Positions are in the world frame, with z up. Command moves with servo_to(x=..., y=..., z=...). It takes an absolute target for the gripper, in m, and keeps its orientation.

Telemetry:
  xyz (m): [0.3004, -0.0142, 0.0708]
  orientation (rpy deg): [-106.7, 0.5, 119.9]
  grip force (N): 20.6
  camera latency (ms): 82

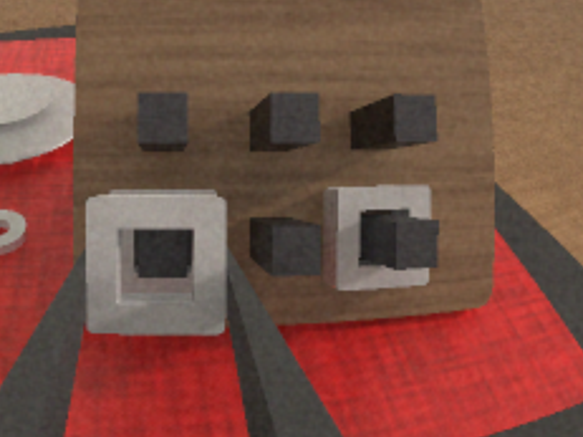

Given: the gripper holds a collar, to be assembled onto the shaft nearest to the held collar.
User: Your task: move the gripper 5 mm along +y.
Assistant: servo_to(x=0.3004, y=-0.0092, z=0.0708)
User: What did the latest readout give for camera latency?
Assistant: 82 ms
